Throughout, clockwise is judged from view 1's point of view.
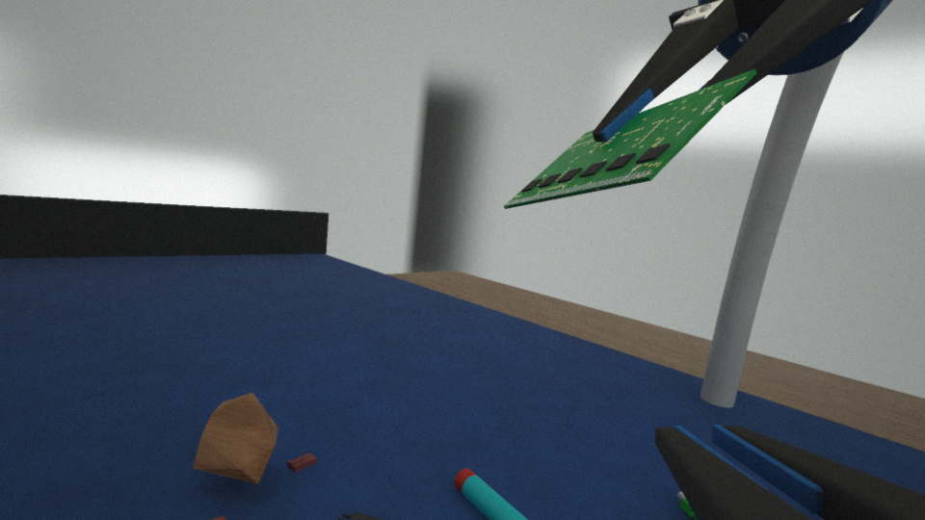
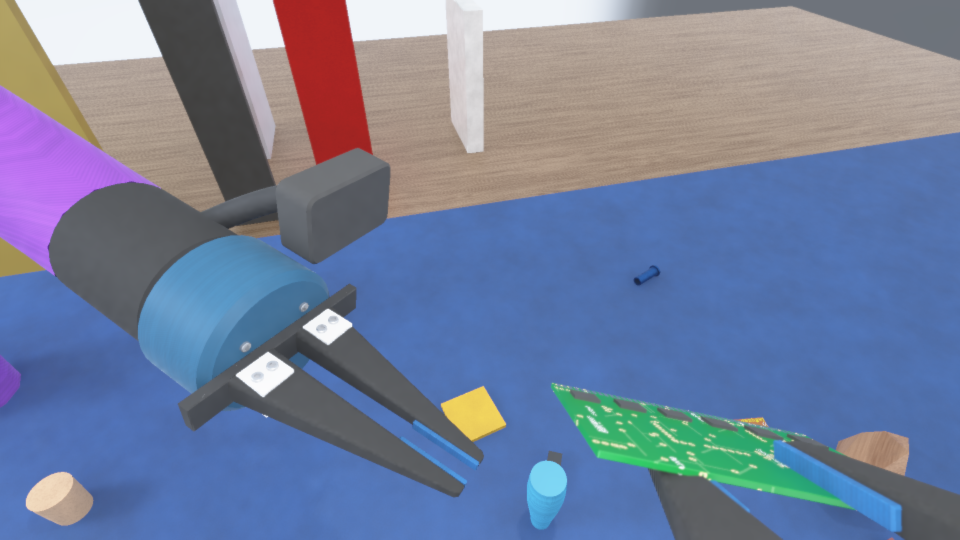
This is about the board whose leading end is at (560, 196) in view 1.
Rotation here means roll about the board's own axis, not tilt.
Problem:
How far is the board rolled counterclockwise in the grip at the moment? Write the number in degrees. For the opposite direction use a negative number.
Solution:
13

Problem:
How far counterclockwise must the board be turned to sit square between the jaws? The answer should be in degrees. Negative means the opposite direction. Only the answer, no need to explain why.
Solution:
-13
